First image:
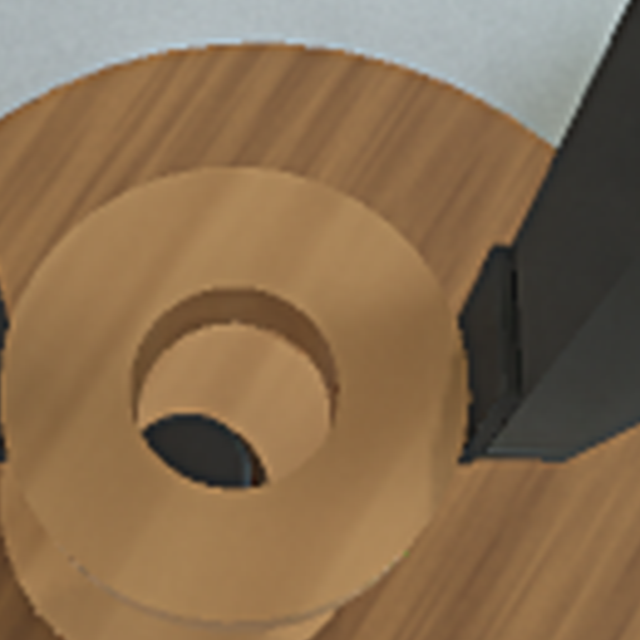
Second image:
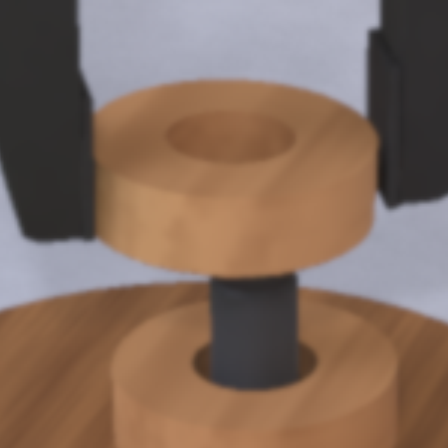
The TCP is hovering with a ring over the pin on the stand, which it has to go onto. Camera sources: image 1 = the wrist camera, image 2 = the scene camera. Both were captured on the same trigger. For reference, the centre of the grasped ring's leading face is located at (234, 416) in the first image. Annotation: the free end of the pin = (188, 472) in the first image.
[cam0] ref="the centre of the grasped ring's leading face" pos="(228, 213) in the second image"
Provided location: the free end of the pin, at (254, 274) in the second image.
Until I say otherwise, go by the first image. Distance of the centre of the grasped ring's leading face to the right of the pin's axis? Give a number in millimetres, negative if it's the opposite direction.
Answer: 3.9

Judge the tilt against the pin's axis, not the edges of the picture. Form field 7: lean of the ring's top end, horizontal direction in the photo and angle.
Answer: Left, 2.1°

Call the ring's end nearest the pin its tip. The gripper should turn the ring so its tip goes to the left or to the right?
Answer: So the tip goes to the left.

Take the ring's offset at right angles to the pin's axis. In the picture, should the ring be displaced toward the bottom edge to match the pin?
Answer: Yes

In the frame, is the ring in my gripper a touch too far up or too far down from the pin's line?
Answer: up

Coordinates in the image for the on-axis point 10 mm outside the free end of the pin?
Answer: (189, 450)

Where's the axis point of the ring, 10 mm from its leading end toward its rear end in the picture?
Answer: (234, 389)

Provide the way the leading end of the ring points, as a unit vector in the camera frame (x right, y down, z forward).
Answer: [0.04, 0.05, 1.00]

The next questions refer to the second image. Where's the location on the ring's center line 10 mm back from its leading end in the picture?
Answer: (230, 142)

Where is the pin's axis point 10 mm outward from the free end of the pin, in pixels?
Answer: (253, 205)

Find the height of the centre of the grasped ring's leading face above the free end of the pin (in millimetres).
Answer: 10.6 mm

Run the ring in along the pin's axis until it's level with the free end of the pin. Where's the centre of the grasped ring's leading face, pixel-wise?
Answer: (229, 287)

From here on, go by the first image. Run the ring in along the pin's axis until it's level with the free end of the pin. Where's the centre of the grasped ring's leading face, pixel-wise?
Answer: (229, 441)

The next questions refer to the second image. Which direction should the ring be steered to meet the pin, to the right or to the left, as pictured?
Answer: It should be steered to the right.

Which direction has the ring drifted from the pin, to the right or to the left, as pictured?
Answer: It has drifted to the left.

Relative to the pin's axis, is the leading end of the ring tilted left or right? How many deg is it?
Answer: left, 2.0°

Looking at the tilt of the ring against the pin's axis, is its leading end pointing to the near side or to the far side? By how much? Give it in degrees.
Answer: near side, 0.6°
